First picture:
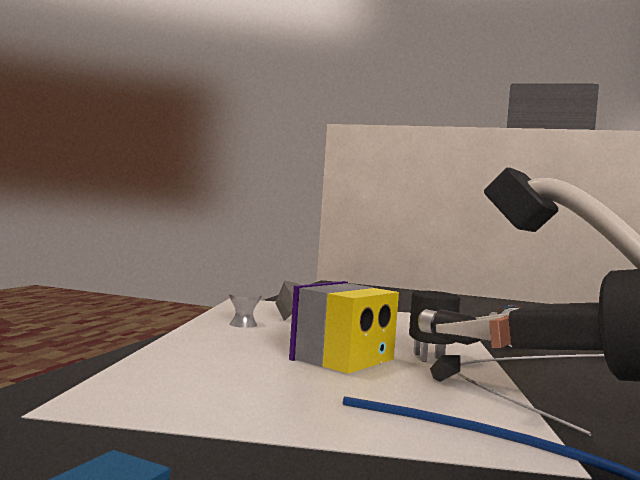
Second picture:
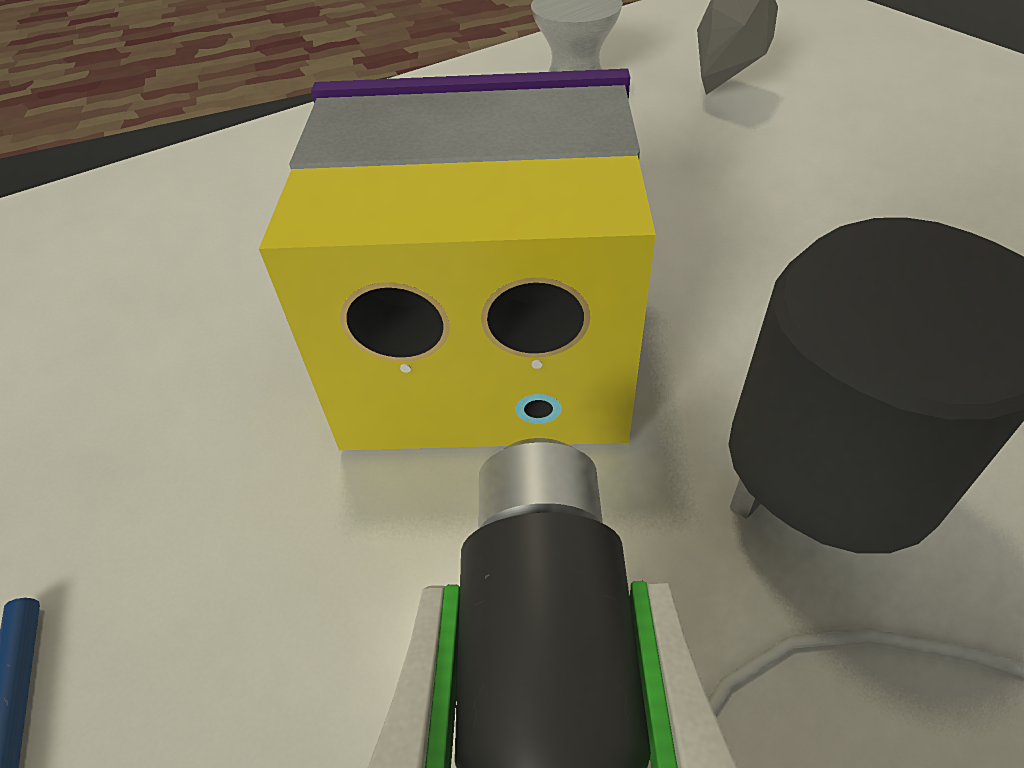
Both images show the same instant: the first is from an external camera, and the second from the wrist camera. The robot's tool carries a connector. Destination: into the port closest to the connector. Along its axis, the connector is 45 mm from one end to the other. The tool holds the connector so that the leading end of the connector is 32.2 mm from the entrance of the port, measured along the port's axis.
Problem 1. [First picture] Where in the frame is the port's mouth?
[384, 316]
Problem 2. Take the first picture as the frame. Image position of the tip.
[421, 319]
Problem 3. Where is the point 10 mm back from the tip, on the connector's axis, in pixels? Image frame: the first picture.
[433, 322]
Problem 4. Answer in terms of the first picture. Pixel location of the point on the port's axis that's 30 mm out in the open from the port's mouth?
[418, 322]
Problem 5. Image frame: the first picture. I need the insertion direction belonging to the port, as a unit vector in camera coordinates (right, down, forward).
[-0.78, -0.08, 0.62]
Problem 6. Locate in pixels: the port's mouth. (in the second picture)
[535, 319]
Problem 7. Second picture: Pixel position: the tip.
[536, 461]
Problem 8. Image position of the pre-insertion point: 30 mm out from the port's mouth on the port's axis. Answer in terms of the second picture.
[539, 459]
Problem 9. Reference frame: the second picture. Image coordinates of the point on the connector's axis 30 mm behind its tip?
[548, 683]
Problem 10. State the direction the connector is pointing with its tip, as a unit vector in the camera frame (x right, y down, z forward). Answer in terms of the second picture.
[-0.03, -0.76, 0.65]
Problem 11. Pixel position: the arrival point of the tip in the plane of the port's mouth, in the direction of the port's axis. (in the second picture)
[533, 308]
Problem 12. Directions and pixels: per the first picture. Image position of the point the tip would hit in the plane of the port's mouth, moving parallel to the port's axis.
[384, 312]
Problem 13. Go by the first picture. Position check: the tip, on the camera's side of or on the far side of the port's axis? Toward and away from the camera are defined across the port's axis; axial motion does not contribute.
camera's side
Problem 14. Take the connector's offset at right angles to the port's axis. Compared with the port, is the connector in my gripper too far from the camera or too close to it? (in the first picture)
It's too close to the camera.
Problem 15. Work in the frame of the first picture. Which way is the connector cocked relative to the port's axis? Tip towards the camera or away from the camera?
towards
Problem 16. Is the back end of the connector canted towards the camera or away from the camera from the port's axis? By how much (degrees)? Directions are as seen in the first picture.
away, 2°
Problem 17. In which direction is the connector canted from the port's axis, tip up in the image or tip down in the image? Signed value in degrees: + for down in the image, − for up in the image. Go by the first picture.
-1
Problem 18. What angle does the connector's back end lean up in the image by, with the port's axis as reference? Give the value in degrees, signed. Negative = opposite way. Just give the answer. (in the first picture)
-1
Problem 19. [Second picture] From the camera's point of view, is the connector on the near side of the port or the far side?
The near side.
